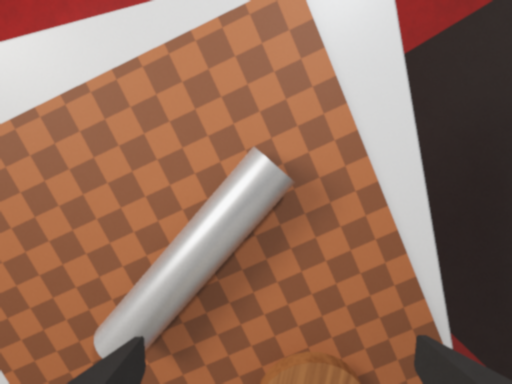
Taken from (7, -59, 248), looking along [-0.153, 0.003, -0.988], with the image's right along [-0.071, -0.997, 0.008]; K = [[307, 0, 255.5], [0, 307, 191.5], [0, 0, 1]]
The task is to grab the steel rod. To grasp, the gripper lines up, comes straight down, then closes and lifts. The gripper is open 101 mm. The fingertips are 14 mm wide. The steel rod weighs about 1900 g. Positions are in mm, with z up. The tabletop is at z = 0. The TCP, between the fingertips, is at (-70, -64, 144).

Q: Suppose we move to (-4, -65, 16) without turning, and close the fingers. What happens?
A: It slips out as the fingers close.
